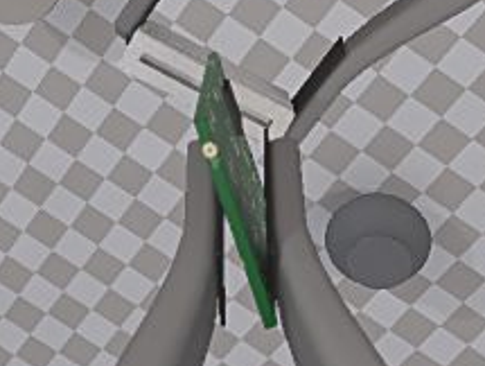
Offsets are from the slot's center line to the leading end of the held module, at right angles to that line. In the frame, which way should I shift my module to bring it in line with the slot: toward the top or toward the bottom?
top

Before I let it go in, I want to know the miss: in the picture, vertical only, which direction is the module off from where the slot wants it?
Down

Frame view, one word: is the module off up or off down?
down

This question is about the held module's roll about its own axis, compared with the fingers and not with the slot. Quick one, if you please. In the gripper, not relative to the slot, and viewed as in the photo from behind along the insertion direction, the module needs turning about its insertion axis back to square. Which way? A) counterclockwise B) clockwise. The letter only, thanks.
B

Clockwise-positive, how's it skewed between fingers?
-17°

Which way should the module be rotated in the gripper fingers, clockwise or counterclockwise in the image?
Clockwise

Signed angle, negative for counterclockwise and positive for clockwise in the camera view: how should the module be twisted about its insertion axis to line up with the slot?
-43°

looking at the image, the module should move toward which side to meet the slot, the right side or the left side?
the left side
